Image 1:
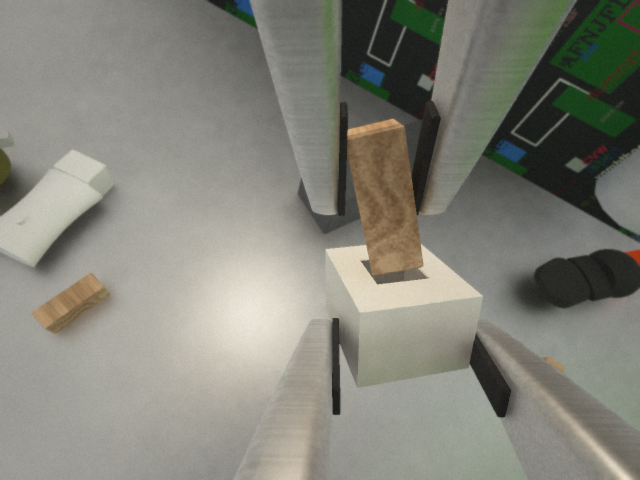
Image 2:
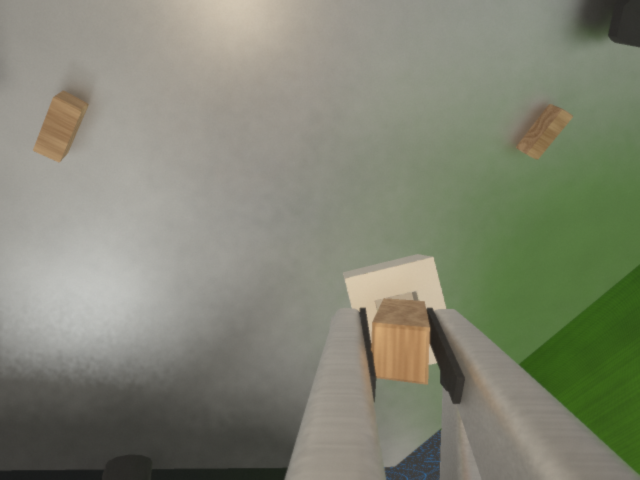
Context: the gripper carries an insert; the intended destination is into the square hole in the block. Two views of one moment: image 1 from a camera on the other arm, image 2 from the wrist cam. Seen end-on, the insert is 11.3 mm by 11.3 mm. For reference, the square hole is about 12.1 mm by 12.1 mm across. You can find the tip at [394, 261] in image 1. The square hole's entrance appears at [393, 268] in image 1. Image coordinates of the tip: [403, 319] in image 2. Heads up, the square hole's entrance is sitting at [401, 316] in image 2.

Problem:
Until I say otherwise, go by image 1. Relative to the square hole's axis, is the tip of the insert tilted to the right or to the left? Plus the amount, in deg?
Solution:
right, 12°
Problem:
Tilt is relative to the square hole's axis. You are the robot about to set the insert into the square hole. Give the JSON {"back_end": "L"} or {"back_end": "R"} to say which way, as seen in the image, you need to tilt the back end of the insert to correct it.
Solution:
{"back_end": "R"}
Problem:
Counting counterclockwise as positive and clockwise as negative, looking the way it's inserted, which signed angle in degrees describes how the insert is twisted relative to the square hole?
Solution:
-16°
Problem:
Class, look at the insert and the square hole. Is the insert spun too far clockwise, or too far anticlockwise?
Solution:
clockwise
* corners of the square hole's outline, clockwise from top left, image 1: [360, 260], [405, 255], [428, 277], [377, 284]
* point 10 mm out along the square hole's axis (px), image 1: [396, 229]
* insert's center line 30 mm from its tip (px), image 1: [372, 132]
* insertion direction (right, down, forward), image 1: [0.01, 0.92, 0.39]
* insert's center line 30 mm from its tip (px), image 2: [399, 352]
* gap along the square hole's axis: 2.0 mm
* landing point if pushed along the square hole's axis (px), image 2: [401, 317]
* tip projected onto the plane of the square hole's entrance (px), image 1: [394, 268]
